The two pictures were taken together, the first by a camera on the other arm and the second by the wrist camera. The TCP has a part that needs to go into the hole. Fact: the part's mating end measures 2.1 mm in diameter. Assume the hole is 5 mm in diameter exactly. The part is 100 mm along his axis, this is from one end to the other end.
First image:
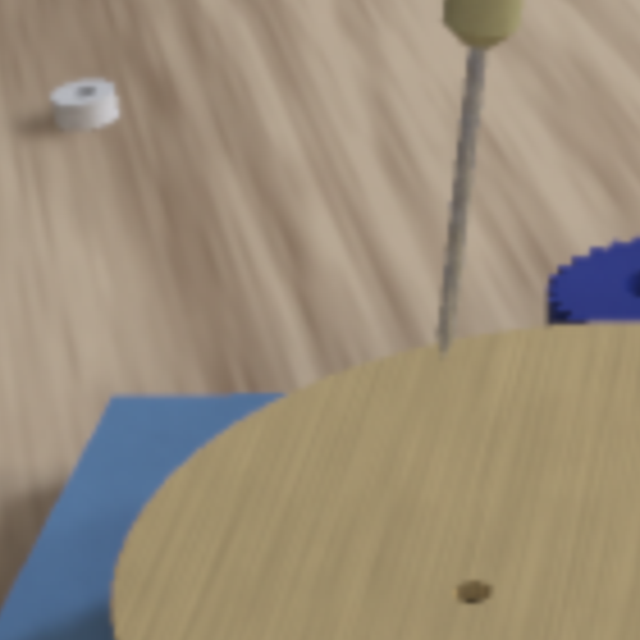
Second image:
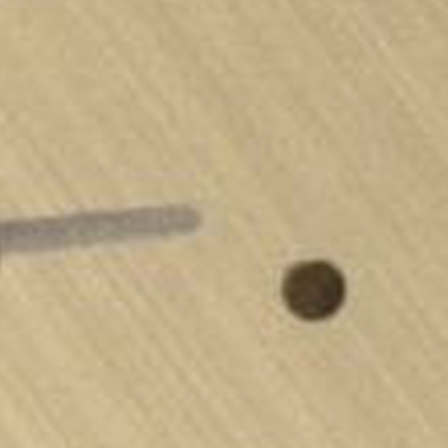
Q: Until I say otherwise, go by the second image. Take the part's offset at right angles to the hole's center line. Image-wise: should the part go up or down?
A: Down

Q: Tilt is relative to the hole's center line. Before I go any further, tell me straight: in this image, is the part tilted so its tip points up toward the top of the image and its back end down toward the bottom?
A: Yes

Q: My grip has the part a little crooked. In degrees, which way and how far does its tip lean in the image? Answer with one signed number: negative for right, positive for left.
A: -6.3°
